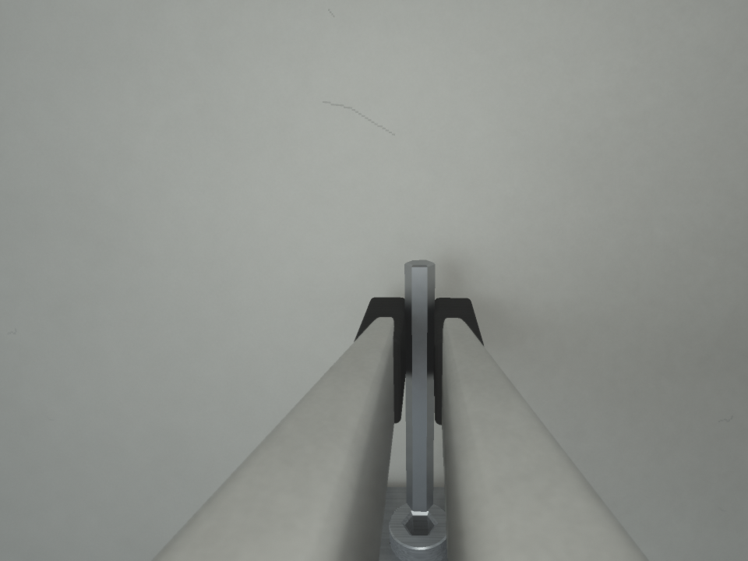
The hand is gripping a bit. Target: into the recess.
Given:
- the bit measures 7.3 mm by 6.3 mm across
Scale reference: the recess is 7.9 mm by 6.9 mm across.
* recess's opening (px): (419, 522)
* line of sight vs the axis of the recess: 46°
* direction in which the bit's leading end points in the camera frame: [0.02, 0.97, 0.25]
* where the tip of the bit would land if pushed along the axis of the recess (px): (420, 514)
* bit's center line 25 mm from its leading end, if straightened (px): (414, 425)
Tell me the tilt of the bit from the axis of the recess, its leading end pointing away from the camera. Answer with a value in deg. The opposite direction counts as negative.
-4
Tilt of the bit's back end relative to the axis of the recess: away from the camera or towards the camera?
away
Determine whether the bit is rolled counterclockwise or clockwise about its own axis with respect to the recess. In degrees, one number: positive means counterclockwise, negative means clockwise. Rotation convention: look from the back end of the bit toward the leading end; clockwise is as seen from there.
0
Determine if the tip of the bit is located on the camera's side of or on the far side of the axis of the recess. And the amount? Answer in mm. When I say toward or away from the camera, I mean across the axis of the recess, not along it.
3.1 mm to the far side
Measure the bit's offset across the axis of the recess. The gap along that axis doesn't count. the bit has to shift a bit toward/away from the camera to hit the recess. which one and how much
toward, 3.1 mm
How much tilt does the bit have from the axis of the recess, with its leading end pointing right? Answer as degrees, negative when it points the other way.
-3
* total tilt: 5°
